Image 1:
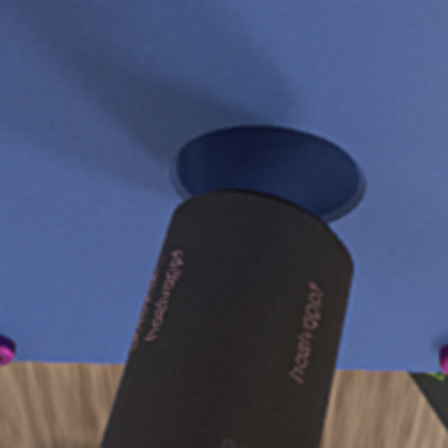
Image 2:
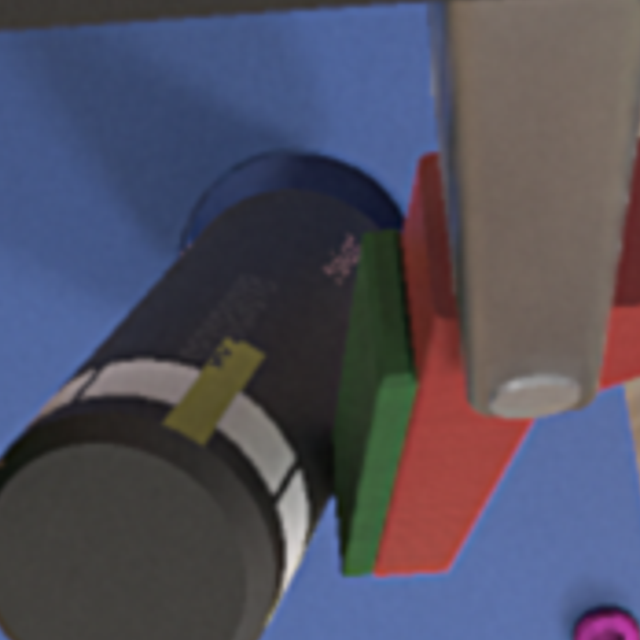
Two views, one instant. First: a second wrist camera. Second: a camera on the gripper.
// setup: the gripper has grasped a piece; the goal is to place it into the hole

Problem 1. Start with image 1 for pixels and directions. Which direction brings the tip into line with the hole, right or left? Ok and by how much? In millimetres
right, 0.1 mm
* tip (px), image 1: [263, 235]
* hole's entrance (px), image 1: [266, 180]
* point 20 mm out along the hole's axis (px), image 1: [259, 366]
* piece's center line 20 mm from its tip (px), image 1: [216, 424]
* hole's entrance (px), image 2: [300, 270]
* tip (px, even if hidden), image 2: [298, 300]
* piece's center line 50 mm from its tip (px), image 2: [134, 542]
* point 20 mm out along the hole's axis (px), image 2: [295, 346]
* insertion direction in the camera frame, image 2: [0.06, -0.43, 0.90]
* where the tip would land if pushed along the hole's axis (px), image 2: [300, 279]
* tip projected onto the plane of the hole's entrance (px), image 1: [266, 184]
